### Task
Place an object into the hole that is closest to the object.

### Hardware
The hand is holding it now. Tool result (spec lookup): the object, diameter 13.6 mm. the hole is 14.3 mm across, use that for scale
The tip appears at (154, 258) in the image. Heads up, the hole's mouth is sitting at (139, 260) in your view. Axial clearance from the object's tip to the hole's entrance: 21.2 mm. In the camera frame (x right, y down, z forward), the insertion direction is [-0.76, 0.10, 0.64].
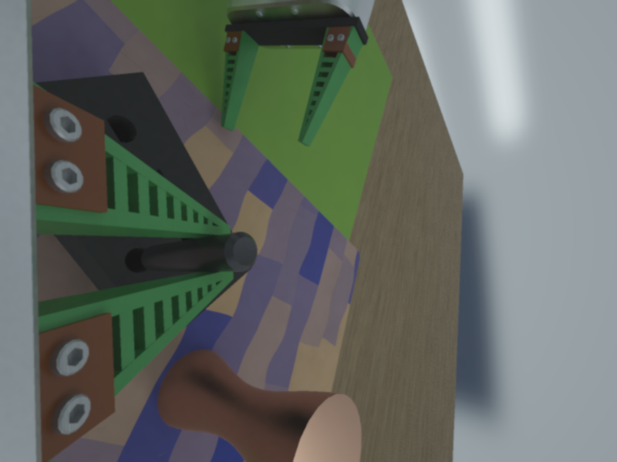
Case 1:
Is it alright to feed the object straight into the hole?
Yes. It's lined up and straight, so guide it straight in.
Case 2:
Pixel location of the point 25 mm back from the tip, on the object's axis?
(176, 256)
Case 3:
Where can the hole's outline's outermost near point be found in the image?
(124, 261)
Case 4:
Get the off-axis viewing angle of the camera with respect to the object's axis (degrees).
20.3
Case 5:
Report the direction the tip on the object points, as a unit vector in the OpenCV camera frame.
[-0.76, 0.10, 0.64]
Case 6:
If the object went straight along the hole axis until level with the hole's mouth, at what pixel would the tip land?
(139, 259)
